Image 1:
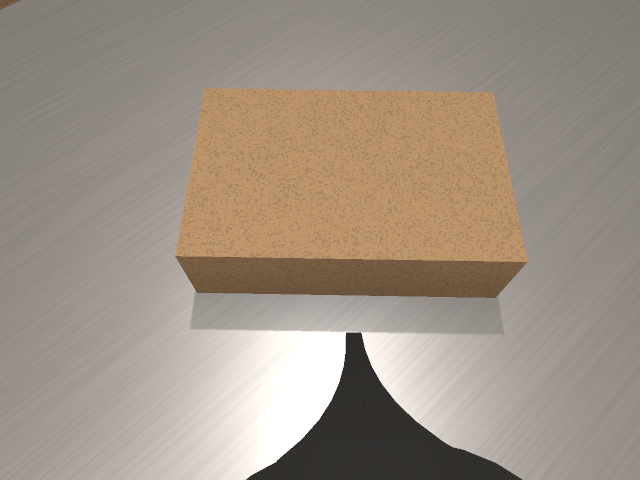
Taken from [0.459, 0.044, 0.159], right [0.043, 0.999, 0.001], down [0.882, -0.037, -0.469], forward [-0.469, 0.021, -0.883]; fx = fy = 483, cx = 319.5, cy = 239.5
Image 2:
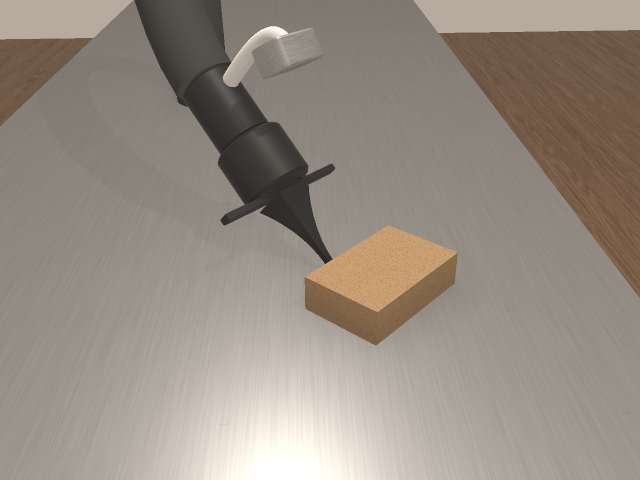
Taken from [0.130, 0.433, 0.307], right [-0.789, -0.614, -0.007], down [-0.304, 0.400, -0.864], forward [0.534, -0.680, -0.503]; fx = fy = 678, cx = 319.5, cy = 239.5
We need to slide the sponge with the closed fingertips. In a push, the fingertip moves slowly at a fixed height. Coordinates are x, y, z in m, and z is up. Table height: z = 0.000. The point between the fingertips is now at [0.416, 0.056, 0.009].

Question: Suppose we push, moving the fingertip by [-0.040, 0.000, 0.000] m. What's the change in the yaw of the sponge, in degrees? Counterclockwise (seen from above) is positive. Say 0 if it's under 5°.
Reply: 0
